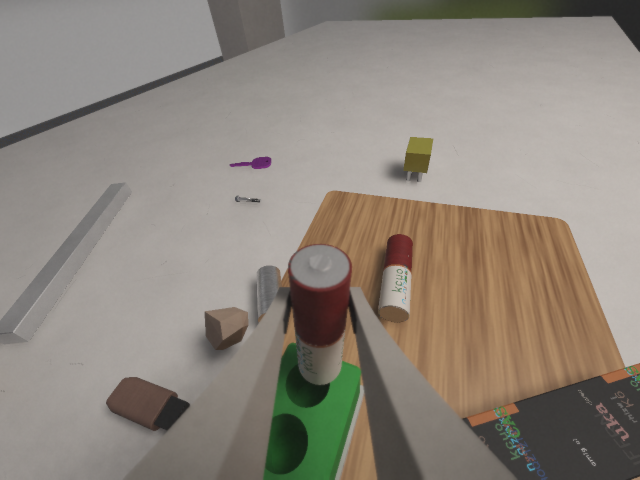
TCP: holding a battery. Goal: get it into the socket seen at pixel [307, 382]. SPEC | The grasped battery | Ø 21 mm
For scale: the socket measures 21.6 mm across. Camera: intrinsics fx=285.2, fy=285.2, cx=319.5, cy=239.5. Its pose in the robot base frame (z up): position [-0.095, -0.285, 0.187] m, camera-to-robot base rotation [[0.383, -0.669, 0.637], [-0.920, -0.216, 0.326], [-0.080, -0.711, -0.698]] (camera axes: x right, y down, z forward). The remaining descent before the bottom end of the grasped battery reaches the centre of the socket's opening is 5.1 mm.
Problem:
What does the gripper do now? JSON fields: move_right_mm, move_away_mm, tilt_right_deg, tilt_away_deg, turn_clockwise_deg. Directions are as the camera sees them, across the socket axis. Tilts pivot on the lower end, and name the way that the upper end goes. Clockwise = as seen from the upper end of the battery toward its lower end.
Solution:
{"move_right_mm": -8.1, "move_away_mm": -5.5, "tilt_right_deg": -5, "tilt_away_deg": -1, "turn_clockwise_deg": 0}
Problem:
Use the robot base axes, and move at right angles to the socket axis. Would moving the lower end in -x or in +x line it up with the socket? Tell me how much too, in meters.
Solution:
0.0093 m -x
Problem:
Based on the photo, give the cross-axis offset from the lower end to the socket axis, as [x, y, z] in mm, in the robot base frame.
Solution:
[-9.3, 3.0, 0.0]
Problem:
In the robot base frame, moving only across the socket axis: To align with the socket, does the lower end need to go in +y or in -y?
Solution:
+y
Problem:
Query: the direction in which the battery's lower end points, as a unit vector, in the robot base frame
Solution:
[-0.07, 0.06, -1.00]
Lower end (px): (320, 362)
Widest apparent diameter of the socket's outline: 48 px
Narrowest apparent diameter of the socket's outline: 44 px
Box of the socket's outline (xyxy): [285, 360, 329, 407]
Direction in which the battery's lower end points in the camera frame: [0.00, 0.74, 0.67]
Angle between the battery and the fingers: 63°
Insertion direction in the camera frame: [0.08, 0.71, 0.70]
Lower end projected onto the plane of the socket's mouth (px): (320, 366)
